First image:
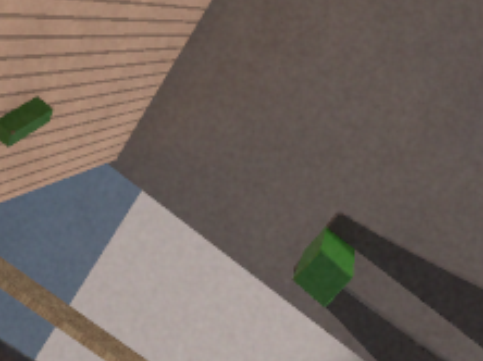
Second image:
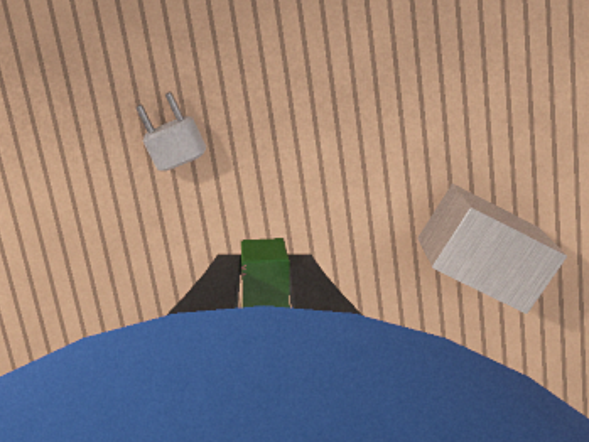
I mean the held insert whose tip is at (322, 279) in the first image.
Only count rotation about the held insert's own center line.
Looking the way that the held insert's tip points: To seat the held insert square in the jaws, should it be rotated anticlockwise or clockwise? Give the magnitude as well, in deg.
4.2° clockwise
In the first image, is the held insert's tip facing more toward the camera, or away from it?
Toward
